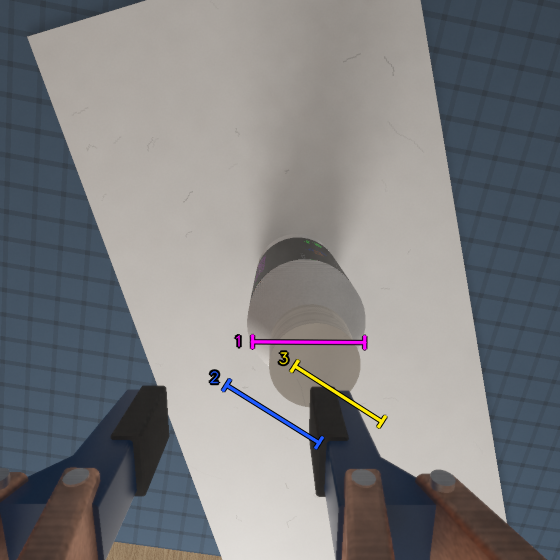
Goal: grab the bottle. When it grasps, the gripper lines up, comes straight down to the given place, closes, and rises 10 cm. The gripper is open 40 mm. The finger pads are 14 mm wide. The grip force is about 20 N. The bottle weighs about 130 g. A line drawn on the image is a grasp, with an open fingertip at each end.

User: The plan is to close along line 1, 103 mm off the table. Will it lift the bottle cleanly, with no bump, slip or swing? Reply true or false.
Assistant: true
